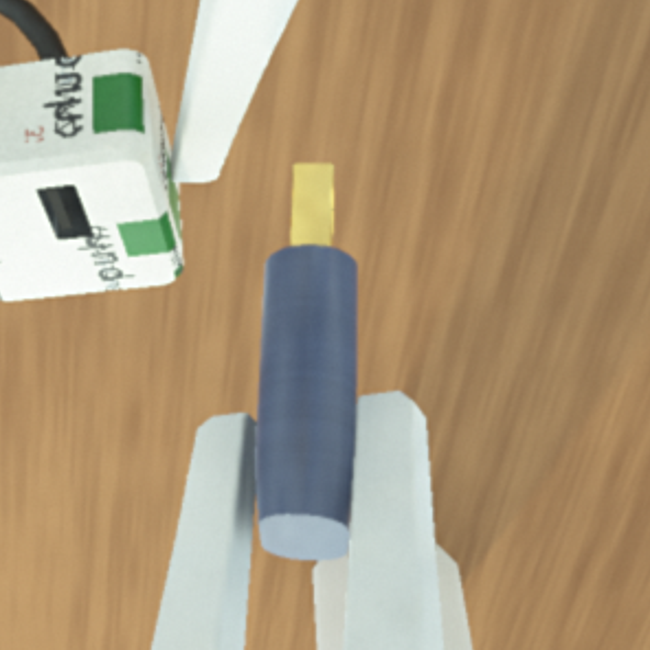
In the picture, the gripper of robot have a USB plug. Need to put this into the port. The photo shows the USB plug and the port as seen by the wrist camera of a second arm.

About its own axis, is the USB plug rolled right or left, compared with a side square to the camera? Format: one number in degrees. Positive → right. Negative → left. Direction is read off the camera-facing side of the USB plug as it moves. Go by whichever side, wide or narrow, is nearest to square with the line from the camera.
-1

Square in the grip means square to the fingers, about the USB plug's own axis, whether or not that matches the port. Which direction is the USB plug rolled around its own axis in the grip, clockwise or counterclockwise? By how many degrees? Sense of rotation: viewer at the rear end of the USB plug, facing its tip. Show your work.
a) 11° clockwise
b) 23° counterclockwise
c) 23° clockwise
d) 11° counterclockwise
Across its tip, its midline runs from (294, 190) to (333, 190)
Square in the fingers, that would run from (296, 194) to (332, 186)
So it's rolled about 23° clockwise
Answer: c

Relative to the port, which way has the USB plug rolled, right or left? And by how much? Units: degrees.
2° right

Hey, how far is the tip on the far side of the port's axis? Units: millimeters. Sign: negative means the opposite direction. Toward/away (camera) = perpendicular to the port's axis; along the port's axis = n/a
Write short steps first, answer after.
Tip at (314, 190), port at (65, 213)
Gap along the axis ≈ 1.9 mm
Pushed straight in, it lands at (312, 177)
Its miss has a component of 20.3 px to the near side
Scale that way ≈ 4.49 px/mm
Offset = 20.3 / 4.49 = 4.5 mm
Answer: -4.5
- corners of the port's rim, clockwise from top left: (34, 188), (75, 183), (95, 236), (57, 241)
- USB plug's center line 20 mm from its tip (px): (309, 342)
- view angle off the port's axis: 57°
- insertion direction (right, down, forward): [0.02, -0.85, 0.53]
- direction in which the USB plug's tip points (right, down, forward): [0.14, -0.86, 0.49]
